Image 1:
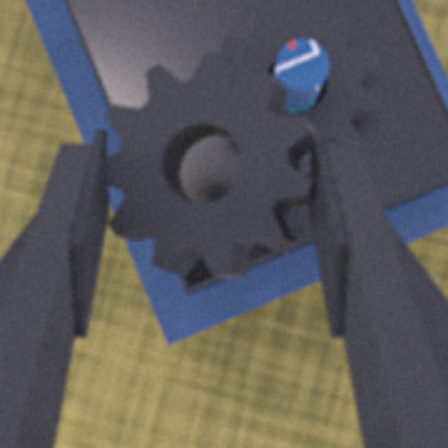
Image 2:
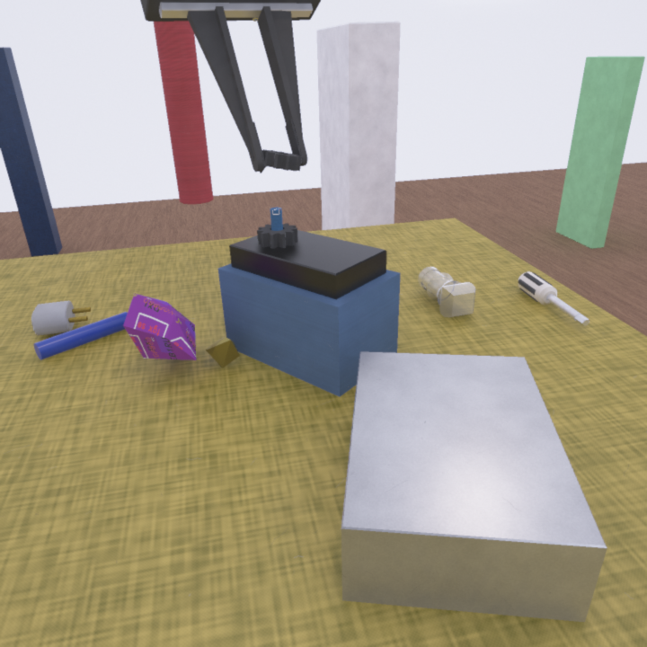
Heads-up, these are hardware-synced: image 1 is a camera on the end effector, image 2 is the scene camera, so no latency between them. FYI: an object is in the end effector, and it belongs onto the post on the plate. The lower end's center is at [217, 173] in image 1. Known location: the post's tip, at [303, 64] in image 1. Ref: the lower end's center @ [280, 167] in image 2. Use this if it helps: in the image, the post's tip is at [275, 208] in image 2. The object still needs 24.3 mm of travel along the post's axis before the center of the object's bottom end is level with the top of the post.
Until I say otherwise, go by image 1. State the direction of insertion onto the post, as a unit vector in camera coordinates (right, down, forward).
[0.00, 0.13, 0.99]

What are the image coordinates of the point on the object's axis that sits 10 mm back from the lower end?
[201, 163]

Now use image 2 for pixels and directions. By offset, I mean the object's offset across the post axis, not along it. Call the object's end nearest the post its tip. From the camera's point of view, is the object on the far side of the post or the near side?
The far side

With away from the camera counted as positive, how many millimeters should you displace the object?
-24.6 mm

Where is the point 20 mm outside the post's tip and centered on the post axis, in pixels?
[274, 180]

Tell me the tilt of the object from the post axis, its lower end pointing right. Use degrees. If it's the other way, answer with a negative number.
-12

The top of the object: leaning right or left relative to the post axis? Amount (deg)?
12 degrees right

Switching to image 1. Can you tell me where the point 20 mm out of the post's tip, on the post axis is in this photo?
[313, 34]

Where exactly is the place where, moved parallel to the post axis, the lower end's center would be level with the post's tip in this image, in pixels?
[216, 192]

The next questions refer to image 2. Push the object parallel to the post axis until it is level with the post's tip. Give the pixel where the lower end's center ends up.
[282, 200]

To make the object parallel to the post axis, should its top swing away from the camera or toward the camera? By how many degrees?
5 degrees toward

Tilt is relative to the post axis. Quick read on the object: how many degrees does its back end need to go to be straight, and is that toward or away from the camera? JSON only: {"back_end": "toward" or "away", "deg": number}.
{"back_end": "toward", "deg": 5}

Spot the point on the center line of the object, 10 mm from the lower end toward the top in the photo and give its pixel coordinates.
[282, 153]
